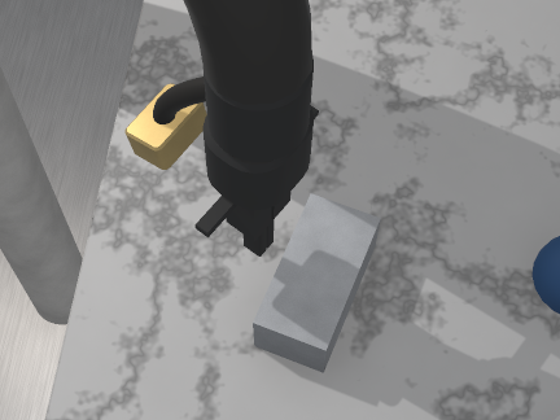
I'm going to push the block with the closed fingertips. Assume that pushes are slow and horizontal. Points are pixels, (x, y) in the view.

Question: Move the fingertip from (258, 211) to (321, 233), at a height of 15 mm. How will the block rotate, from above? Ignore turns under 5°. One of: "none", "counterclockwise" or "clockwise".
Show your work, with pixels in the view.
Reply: In the view, it goes mostly right.
The center of mass is at (317, 282). Projected to the push's height, it's at (316, 287).
The push's line passes above the center of mass.
Pushing right, above the center of mass, turns it clockwise.
Answer: clockwise
